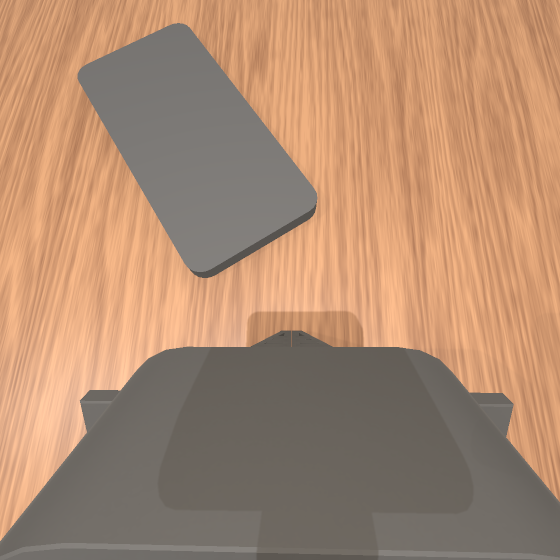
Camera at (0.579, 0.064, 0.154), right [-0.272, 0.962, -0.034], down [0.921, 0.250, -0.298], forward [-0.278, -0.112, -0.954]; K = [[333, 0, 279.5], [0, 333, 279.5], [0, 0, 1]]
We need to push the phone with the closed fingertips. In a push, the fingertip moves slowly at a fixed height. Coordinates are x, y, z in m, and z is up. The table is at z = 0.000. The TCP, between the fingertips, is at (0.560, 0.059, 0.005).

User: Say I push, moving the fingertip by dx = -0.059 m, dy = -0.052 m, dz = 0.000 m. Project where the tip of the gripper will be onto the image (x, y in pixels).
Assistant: (223, 199)

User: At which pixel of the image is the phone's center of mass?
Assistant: (190, 136)

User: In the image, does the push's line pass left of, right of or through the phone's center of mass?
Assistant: Through it

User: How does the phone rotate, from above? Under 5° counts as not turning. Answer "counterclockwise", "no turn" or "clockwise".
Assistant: no turn
